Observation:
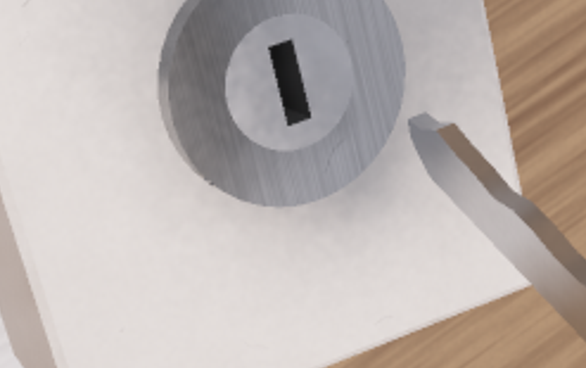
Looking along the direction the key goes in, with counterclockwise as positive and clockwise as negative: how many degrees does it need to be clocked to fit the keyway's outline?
-4°

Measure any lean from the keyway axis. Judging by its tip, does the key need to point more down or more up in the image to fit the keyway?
down

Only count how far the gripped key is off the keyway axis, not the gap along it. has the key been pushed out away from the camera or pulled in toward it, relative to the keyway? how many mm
pushed out away from the camera, 9.5 mm

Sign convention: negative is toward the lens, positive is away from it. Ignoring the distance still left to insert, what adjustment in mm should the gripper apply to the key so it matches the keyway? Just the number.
-9.5

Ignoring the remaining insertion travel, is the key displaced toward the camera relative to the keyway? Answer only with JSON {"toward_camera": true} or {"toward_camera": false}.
{"toward_camera": false}

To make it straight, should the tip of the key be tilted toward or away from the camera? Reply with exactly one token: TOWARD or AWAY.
AWAY

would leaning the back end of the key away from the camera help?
no
